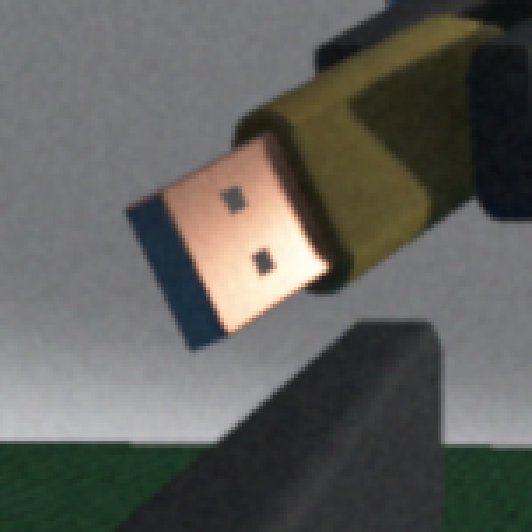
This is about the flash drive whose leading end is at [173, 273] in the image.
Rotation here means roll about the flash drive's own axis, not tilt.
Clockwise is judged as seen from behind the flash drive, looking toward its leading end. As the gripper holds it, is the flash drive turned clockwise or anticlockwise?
clockwise
